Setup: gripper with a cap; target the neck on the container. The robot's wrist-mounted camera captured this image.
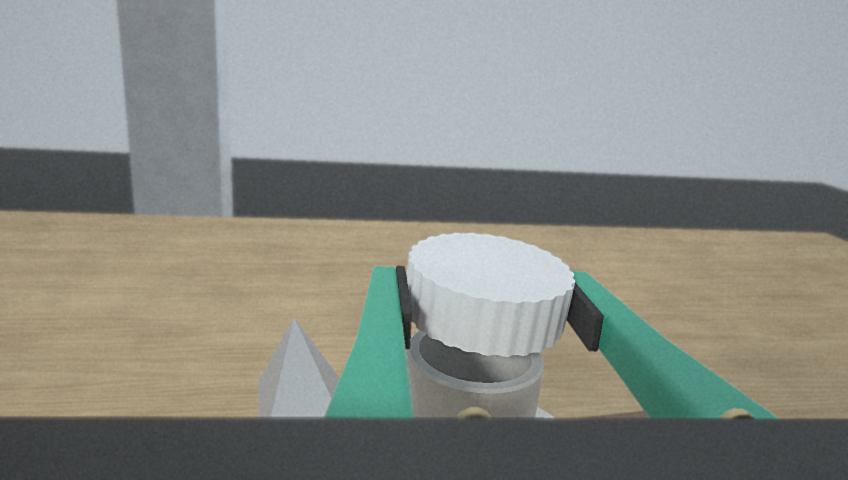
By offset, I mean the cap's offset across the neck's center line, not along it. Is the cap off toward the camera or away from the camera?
away from the camera
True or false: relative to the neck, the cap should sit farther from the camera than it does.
False
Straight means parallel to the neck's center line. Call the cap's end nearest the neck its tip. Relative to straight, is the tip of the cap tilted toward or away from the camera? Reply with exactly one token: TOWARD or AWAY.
AWAY
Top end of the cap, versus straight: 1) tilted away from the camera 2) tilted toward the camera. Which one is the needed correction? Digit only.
1
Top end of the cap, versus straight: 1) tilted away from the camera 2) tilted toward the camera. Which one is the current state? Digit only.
2
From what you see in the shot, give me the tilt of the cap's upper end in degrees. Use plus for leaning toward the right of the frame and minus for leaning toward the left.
2.0°
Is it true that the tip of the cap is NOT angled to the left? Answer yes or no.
no
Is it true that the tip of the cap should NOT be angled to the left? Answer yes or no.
yes
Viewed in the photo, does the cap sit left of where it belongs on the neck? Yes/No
No
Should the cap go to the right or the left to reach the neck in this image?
The left
